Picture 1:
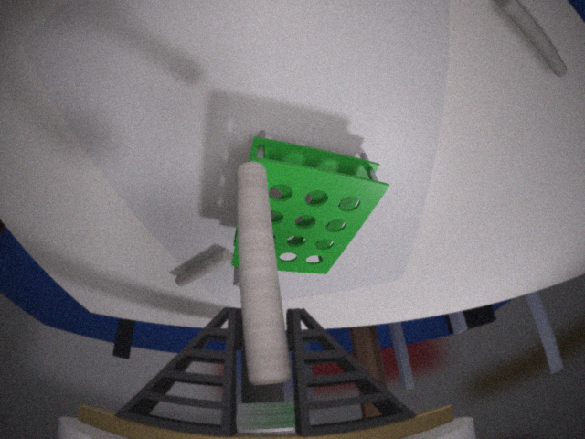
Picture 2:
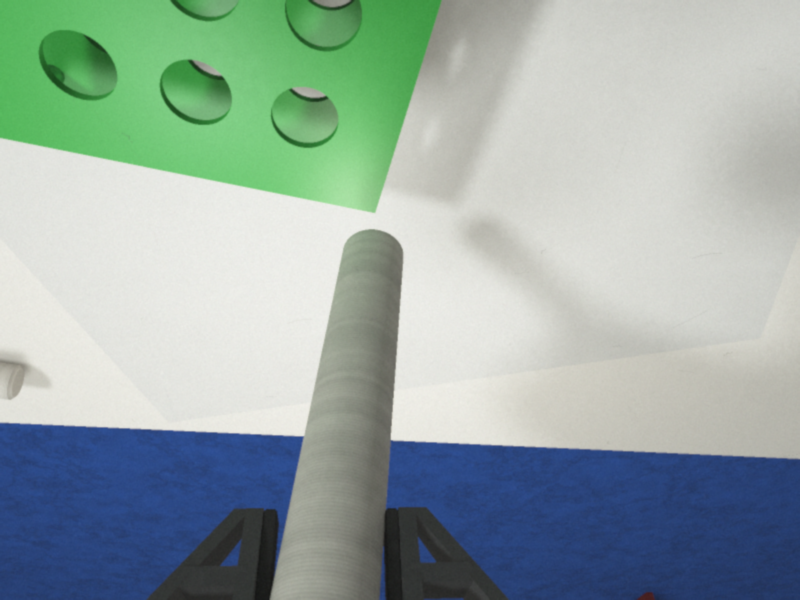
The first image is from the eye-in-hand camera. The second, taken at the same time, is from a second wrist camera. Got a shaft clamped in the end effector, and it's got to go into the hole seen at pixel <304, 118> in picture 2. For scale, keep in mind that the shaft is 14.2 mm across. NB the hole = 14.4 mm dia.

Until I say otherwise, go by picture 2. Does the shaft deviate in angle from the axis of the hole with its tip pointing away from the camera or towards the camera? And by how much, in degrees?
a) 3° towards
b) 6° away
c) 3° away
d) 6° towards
b
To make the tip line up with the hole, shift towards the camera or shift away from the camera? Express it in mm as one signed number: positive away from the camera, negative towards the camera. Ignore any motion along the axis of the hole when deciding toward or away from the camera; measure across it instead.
-26
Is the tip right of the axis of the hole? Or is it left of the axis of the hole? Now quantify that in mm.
17 mm right
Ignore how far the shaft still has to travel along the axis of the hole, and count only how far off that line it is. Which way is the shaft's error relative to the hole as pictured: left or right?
Right
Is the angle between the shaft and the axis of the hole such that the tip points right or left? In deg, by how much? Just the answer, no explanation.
5° right
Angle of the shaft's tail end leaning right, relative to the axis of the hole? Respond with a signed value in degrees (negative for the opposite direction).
-5
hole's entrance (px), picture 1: (280, 193)
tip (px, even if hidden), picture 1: (251, 170)
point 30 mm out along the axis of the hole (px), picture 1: (282, 233)
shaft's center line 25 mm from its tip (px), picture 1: (253, 212)
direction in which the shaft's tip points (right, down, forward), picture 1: [-0.14, -0.82, 0.56]
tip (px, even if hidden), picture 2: (373, 251)
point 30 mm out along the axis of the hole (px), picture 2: (291, 204)
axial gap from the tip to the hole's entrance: 12 mm
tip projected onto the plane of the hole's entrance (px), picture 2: (373, 218)
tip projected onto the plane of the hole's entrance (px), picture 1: (252, 156)
